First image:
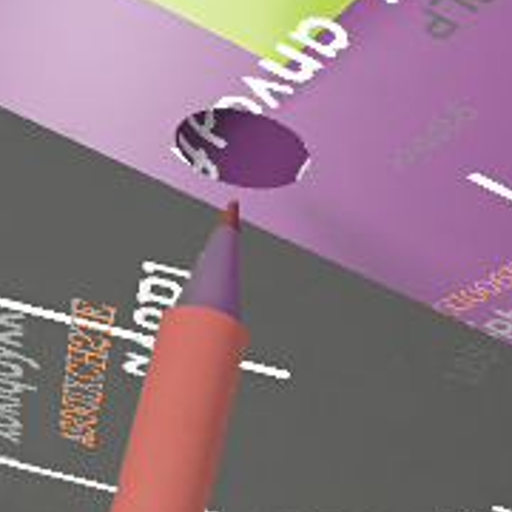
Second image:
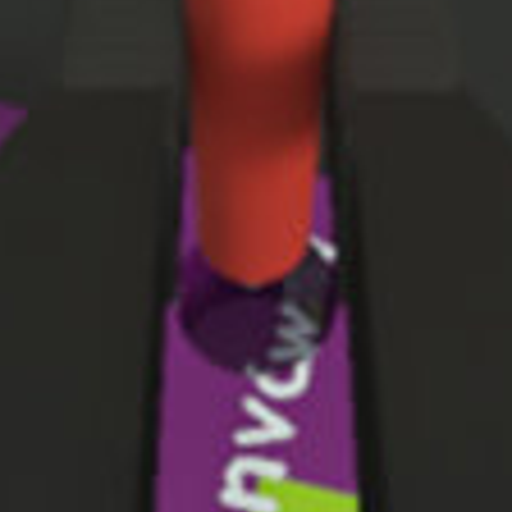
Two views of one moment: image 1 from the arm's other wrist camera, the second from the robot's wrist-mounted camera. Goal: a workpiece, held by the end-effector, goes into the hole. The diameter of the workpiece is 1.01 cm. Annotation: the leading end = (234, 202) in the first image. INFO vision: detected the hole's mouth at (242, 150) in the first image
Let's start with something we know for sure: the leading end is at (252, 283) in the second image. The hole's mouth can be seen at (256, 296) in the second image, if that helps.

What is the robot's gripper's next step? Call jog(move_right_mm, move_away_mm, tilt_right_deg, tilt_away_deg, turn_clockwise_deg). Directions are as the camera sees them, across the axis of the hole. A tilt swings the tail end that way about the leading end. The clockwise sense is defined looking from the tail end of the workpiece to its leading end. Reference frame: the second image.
jog(0.4, 1.1, 0, 0, 0)

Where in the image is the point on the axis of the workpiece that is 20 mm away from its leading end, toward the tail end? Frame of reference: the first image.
(196, 358)

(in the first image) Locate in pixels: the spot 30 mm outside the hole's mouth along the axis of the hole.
(184, 381)

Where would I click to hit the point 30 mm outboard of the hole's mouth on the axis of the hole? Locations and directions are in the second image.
(259, 190)

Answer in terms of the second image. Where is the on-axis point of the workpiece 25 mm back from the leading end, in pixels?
(254, 193)

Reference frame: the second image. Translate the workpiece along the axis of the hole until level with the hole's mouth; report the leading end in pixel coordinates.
(251, 307)

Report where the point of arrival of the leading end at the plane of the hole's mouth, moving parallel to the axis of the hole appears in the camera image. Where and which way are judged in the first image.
(248, 146)

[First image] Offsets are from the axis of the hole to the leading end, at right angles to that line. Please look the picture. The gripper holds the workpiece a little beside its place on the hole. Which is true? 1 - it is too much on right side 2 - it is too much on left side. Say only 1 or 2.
1
